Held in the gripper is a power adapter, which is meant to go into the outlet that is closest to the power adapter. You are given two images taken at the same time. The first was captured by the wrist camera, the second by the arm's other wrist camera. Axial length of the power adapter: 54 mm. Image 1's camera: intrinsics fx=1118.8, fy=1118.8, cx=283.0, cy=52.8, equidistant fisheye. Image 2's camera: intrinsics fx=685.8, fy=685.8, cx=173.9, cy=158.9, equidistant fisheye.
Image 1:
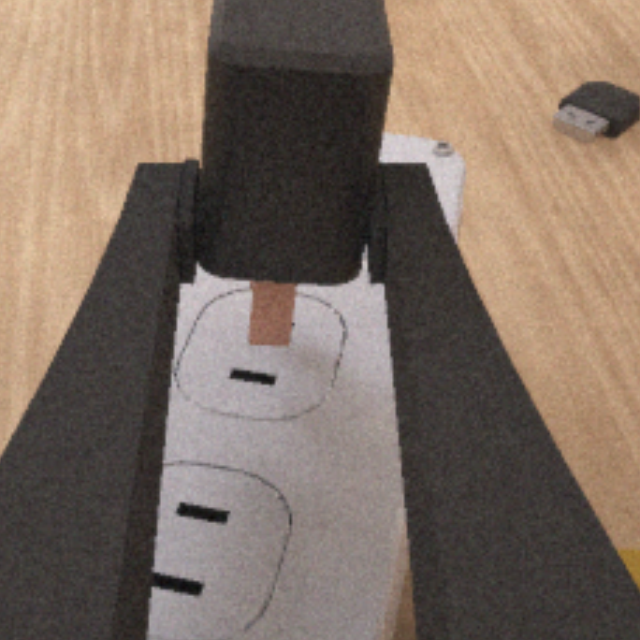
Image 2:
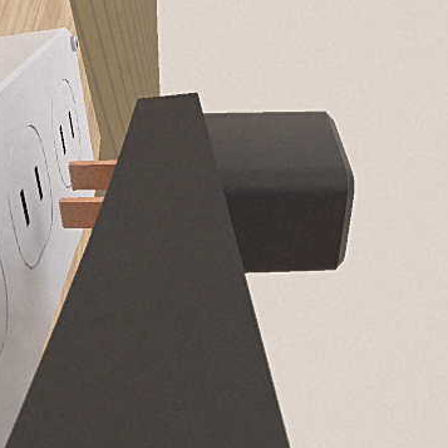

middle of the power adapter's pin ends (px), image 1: (268, 316)
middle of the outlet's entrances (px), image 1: (262, 350)
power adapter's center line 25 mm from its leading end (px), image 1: (282, 187)
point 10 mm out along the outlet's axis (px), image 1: (261, 303)
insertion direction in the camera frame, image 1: [0.00, 0.89, 0.46]
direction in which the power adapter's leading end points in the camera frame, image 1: [-0.09, 0.88, 0.48]
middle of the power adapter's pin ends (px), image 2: (65, 193)
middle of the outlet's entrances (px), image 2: (32, 194)
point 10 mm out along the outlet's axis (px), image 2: (80, 190)
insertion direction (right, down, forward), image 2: [-0.99, 0.10, 0.06]
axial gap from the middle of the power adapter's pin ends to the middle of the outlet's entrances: 0.007 m
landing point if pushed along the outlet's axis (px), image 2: (34, 196)
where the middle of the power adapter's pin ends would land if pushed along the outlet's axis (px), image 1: (269, 347)
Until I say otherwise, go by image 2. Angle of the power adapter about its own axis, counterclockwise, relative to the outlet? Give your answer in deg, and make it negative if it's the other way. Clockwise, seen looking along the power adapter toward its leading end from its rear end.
12.9
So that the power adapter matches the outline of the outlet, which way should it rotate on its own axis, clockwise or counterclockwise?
clockwise
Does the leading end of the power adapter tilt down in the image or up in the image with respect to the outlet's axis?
up
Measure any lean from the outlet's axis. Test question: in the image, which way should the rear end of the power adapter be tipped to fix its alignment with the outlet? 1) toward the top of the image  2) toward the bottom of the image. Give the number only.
1
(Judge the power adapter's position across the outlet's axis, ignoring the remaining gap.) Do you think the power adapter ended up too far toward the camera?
No
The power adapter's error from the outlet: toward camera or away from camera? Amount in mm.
Away from camera, 1 mm.
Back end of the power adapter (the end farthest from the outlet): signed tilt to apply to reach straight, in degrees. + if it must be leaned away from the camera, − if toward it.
-2.0°
